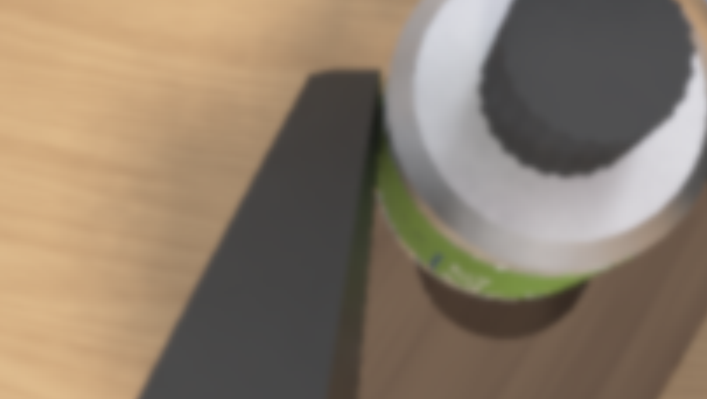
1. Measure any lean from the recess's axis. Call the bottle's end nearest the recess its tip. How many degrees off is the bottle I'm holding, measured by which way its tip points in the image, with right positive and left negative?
-9°
